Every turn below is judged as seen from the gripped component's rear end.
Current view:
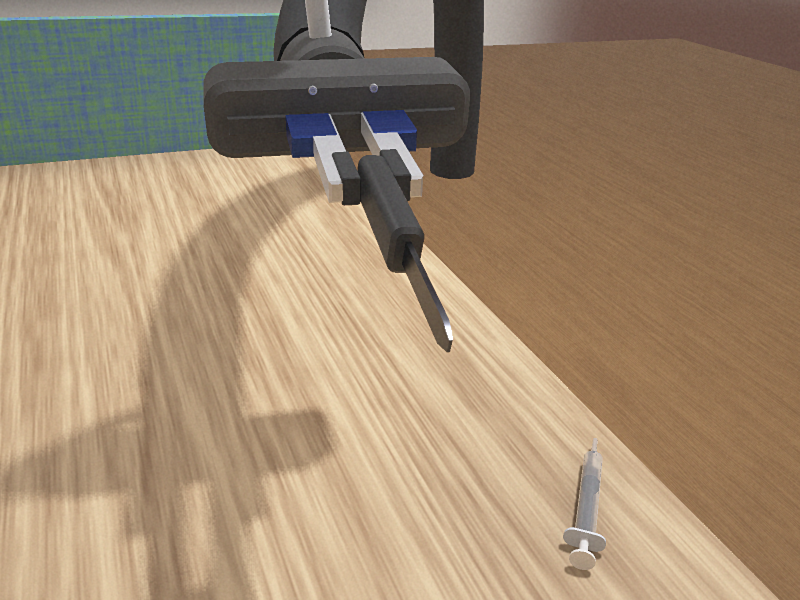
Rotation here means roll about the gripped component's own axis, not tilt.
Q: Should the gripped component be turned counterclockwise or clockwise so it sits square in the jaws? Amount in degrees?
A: Clockwise, 6°
